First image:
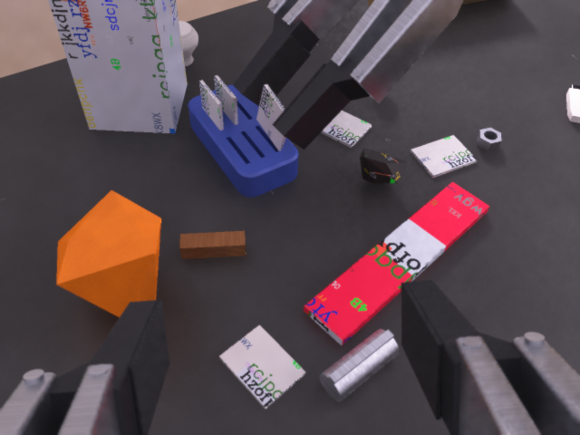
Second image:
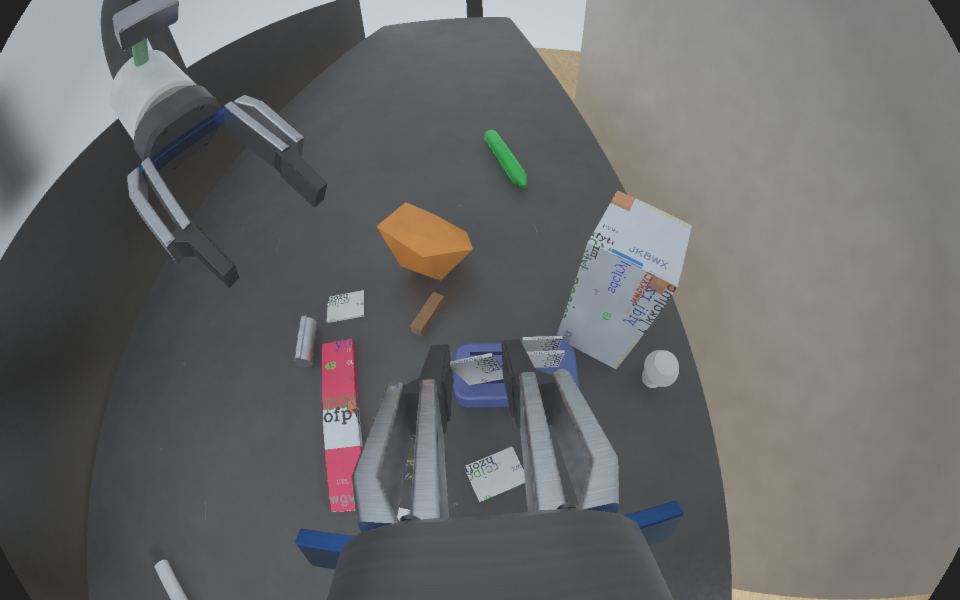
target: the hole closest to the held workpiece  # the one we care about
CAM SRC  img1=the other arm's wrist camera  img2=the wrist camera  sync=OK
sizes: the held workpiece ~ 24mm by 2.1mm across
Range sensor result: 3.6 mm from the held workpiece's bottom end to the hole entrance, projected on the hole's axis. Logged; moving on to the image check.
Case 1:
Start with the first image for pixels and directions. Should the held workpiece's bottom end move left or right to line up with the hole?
Left
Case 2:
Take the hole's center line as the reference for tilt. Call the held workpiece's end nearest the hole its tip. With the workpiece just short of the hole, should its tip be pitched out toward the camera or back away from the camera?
Out toward the camera
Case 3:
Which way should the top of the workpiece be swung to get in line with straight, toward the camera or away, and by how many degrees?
Away from the camera, 15°
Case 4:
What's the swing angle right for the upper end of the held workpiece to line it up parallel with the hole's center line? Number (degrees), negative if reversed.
-8
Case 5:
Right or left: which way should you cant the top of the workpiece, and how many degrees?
Left, 8 degrees
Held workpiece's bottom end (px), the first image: [269, 134]
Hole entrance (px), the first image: [267, 138]
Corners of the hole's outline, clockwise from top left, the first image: [254, 126], [258, 125], [280, 150], [276, 152]
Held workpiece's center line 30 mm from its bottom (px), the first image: [277, 103]
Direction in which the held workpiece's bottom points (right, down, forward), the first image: [-0.17, 0.41, 0.90]
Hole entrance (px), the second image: [489, 381]
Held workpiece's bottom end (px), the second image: [488, 380]
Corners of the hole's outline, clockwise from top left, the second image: [469, 379], [509, 379], [510, 382], [469, 383]
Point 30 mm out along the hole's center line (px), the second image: [490, 361]
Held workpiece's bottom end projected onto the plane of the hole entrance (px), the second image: [488, 382]
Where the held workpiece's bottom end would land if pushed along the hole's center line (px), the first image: [269, 139]
